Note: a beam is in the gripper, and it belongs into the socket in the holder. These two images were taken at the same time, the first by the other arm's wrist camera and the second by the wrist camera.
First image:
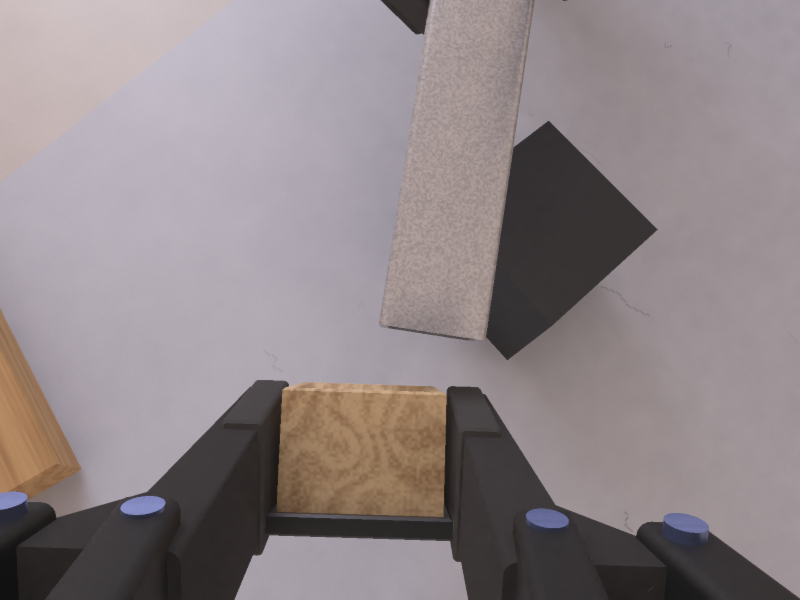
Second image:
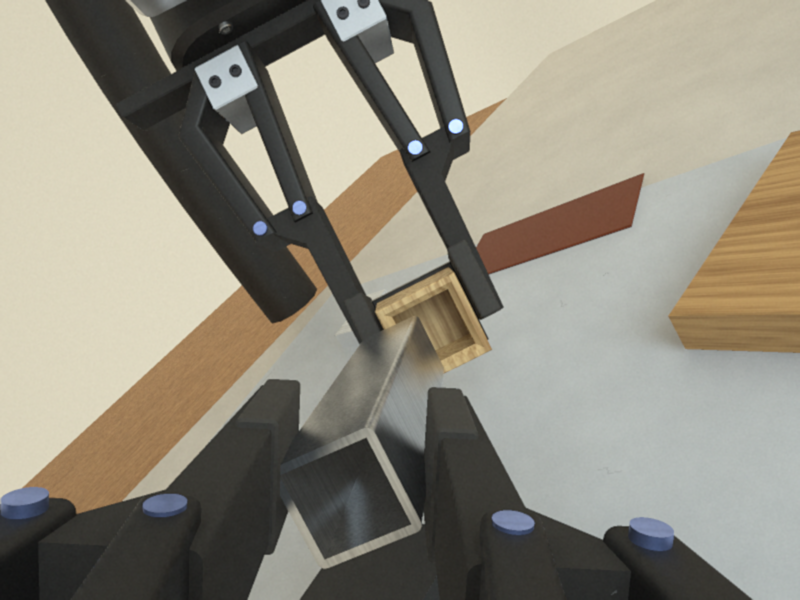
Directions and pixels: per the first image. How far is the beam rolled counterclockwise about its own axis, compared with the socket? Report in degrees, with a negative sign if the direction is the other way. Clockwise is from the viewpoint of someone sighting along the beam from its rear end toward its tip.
-0.5
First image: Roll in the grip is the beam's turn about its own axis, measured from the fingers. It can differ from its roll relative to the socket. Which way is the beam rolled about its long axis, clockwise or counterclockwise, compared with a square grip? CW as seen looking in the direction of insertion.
counterclockwise
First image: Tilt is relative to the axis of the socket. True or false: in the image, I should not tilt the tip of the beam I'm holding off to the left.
True
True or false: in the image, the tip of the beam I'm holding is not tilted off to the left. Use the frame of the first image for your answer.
False
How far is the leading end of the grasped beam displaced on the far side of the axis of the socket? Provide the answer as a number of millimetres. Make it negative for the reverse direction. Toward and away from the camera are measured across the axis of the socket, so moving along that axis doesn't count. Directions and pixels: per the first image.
1
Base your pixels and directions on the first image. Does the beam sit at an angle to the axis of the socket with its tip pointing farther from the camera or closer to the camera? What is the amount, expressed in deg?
farther, 1.1°
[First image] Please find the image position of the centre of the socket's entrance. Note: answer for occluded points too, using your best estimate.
[367, 386]
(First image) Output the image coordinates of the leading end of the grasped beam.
[429, 333]
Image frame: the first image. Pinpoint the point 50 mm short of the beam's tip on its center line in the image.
[466, 91]
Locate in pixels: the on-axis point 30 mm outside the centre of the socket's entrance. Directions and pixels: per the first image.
[373, 236]
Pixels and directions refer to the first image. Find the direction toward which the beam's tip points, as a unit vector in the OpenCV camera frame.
[-0.15, 0.99, -0.07]
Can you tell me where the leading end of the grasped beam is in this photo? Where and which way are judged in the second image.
[402, 356]
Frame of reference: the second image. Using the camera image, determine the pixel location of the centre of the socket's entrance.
[434, 331]
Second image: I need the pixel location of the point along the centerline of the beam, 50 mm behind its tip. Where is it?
[380, 411]
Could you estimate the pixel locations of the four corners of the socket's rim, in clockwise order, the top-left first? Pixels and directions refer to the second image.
[392, 317], [448, 289], [476, 344], [420, 372]
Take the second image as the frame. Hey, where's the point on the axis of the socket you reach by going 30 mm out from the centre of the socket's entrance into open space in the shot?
[440, 351]
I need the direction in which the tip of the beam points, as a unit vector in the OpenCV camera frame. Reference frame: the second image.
[0.11, -0.17, 0.98]
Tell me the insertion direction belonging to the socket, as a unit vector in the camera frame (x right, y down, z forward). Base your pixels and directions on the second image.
[0.00, -0.13, 0.99]
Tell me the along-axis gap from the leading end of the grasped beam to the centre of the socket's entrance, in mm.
11 mm
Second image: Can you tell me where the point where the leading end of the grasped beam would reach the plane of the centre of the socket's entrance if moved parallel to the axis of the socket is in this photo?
[402, 348]
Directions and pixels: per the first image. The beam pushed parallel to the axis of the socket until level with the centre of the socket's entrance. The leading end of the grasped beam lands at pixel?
[428, 388]
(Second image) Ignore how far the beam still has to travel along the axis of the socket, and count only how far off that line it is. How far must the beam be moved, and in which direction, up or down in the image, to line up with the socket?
6 mm up
